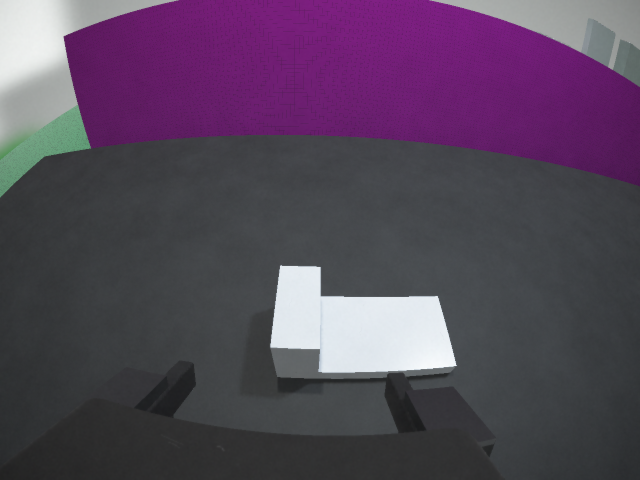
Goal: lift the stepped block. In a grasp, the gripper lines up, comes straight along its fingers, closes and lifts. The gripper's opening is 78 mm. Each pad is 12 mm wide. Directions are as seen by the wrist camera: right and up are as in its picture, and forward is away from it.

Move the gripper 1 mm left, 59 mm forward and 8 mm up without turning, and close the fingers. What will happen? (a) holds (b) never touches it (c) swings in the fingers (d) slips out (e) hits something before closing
a

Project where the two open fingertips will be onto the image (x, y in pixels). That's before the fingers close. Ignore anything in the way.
(231, 321) and (364, 327)

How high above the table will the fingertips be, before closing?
33 mm

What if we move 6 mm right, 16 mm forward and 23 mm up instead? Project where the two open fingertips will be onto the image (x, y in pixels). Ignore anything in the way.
(217, 313) and (394, 320)

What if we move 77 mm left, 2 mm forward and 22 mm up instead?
(65, 306) and (196, 328)

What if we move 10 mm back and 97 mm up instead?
(181, 129) and (394, 131)
